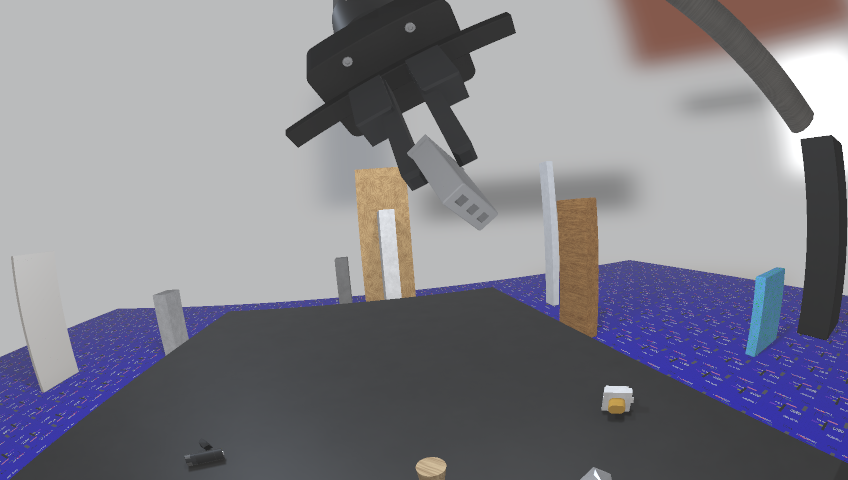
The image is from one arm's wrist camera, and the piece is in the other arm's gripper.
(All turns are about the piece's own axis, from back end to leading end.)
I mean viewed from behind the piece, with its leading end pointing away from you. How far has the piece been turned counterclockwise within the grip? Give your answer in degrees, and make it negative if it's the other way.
-16.2
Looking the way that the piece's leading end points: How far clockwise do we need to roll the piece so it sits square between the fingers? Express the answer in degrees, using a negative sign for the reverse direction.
-16.2
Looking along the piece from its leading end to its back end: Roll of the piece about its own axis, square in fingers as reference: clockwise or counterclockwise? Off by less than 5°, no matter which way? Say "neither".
Counterclockwise
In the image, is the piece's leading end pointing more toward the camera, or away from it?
Toward
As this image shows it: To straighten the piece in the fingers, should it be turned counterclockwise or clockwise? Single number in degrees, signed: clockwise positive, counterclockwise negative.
16.2
